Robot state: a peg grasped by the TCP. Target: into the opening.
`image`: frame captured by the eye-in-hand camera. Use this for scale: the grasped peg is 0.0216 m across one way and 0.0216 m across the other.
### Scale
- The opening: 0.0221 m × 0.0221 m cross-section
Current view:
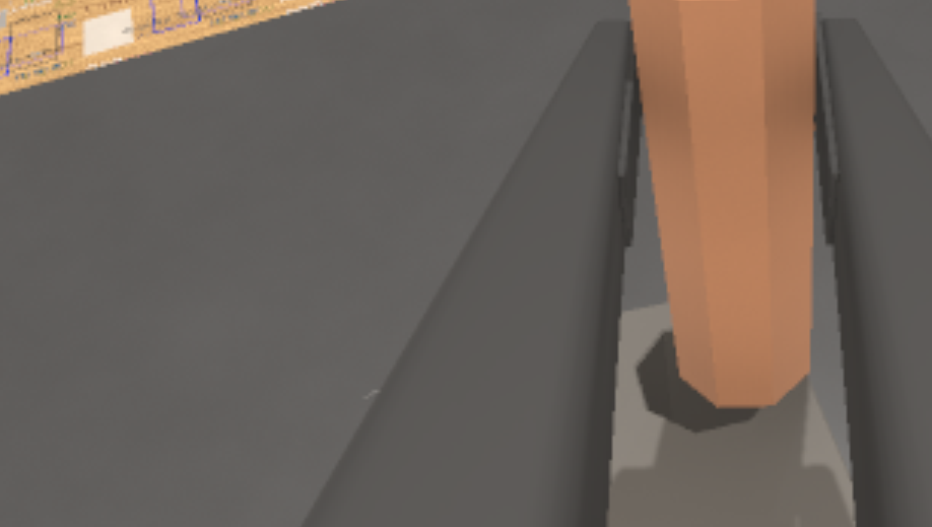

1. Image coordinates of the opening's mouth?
(705, 373)
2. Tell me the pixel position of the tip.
(744, 356)
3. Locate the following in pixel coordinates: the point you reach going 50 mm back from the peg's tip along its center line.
(732, 160)
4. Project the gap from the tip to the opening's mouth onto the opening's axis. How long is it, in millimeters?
2.1 mm
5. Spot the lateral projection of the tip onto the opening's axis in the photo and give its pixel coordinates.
(704, 366)
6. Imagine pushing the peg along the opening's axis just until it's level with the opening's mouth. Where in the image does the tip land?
(744, 363)
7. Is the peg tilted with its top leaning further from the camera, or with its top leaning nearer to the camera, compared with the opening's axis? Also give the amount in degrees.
Nearer, 4°
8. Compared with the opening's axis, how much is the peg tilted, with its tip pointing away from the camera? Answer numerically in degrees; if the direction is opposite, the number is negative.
4
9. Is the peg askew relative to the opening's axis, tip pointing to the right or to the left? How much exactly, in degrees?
Right, 2°
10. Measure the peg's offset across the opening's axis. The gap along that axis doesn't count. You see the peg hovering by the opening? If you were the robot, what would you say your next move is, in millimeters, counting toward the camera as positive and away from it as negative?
+2.0 mm
